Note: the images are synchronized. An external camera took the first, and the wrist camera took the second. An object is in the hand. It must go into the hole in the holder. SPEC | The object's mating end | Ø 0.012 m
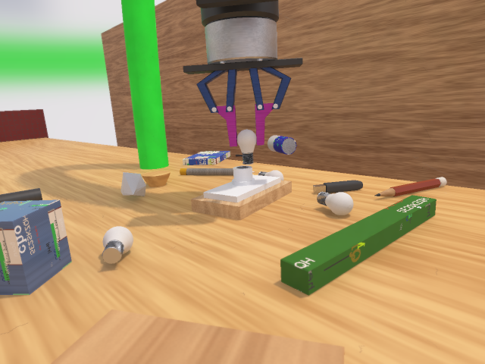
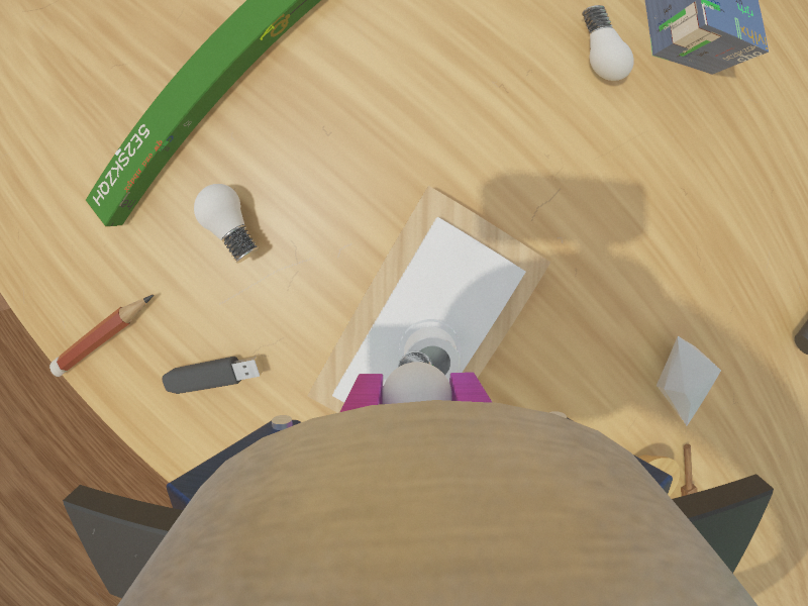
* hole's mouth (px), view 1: [242, 167]
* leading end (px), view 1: [248, 163]
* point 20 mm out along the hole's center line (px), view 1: [241, 148]
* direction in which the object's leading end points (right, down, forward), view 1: [0.06, 0.97, 0.23]
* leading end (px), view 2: [415, 366]
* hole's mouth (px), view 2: [432, 363]
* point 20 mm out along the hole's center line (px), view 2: [435, 385]
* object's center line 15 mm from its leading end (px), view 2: [416, 383]
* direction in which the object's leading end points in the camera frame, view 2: [0.02, -0.18, 0.98]
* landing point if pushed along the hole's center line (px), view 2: [415, 362]
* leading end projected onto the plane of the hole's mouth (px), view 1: [248, 167]
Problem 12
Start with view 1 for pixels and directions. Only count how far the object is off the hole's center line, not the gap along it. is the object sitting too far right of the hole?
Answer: yes
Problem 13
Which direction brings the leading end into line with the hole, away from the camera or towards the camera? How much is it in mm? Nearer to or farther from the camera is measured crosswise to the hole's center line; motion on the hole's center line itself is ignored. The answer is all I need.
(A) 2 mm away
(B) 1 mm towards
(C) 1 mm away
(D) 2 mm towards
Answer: C
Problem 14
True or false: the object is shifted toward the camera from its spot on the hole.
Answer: True
